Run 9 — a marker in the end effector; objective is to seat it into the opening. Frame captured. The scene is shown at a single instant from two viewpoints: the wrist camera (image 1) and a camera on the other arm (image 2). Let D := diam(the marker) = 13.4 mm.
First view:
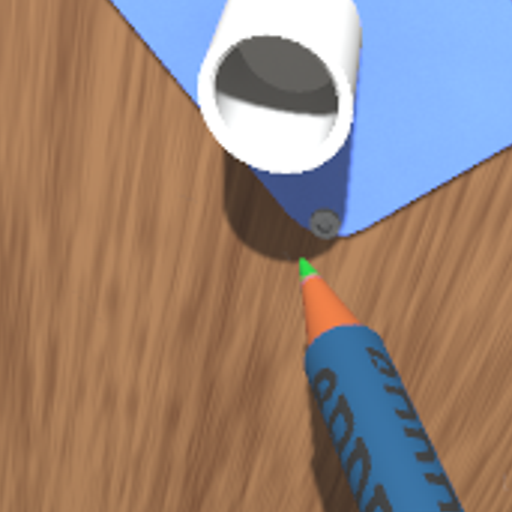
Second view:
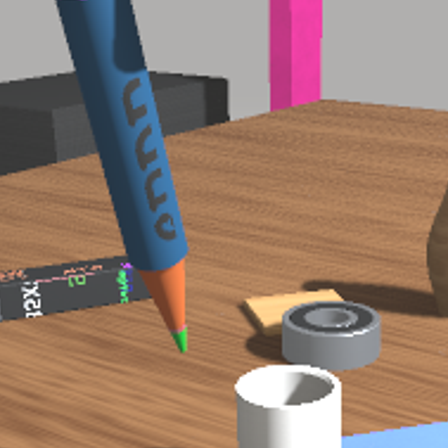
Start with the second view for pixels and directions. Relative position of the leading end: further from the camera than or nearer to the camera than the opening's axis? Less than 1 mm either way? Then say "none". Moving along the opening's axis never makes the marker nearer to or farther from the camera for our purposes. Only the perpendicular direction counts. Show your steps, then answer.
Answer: The second view: leading end at (182, 350), opening at (288, 385)
The first view: leading end at (302, 261), opening at (276, 102)
Let g be the gap along the axis, d the offset away from the second view's camera, and s the offset to the right in the second view
s ≈ -24.9 mm
In the second view it looks 8.5 mm out along the axis: 0.91 g + 0.42 d + 0.02 s = 8.5
In the first view it looks 11.0 mm across the axis (right is positive): -0.78 d - 0.62 s = 11.0
Solving: g = 7.3 mm, d = 5.7 mm
Answer: Further

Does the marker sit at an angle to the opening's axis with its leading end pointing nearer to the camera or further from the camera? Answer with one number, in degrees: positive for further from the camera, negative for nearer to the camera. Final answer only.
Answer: 17

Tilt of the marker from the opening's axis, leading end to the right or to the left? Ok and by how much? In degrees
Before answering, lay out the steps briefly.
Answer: Leading end at (182, 350)
50 mm back along its center line: (136, 167)
If it were straight, that would be at (171, 139)
The difference has a component of 31.9 px to the left
At about 4.73 px/mm, that's 31.9 / 4.73 = 6.7 mm
Its rear end leans asin(6.7 / 50) = 8° that way, so its leading end points to the right
Answer: 8 deg right
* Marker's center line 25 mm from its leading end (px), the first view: (339, 345)
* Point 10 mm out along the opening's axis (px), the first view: (269, 130)
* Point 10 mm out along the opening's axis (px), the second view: (288, 346)
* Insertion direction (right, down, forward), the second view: [0.01, 0.91, 0.41]
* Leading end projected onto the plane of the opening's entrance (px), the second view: (184, 378)
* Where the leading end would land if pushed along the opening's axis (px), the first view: (306, 239)
